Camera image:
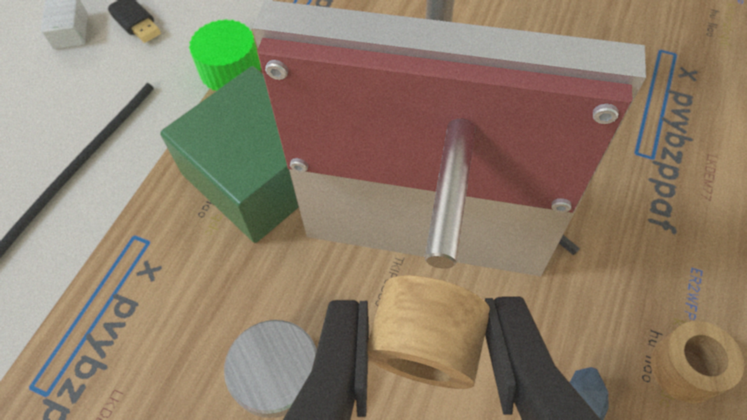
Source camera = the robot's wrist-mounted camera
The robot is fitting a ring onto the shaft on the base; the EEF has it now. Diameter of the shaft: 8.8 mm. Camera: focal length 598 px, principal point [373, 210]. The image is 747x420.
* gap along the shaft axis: 9.7 mm
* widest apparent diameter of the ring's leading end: 108 px
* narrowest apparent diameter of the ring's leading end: 35 px
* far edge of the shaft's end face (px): [439, 268]

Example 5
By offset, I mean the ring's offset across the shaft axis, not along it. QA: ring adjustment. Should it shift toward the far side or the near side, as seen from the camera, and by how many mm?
Near side, 1.5 mm

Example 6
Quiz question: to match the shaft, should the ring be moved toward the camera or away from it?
Toward it
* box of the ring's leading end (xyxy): [385, 274, 490, 318]
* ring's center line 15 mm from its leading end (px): [423, 352]
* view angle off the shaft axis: 64°
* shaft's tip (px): [440, 262]
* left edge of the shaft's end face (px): [426, 260]

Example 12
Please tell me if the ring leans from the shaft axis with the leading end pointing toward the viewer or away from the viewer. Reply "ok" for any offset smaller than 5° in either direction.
ok

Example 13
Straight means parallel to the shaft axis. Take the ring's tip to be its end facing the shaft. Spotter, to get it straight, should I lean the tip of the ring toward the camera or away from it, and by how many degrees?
Away from the camera, 4°
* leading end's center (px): [436, 297]

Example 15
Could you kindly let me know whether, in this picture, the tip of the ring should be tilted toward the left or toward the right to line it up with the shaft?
The tip should be tilted toward the left.

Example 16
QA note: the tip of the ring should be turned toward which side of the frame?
Left
